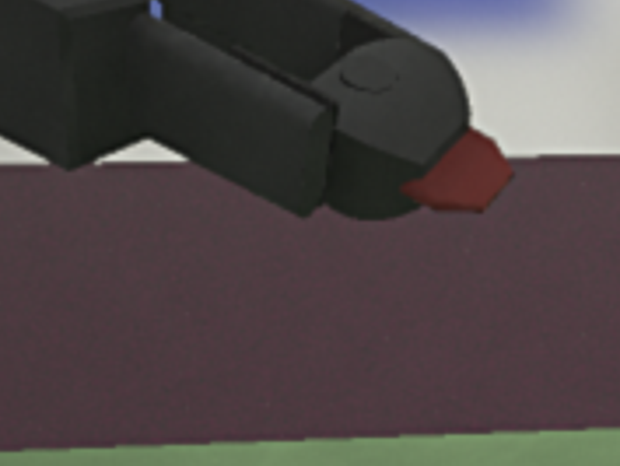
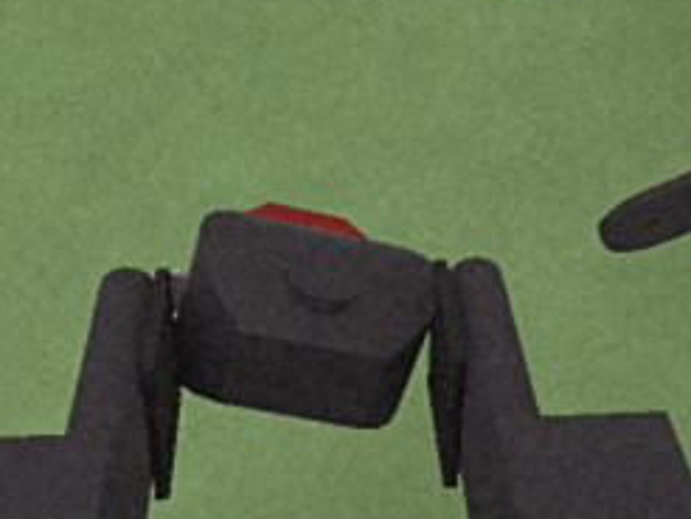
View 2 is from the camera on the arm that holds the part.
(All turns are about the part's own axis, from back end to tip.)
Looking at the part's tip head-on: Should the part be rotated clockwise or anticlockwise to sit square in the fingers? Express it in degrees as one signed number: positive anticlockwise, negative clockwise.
-15.4
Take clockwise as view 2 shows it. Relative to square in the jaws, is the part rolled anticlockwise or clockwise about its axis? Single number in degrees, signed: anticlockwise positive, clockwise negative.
-15.4
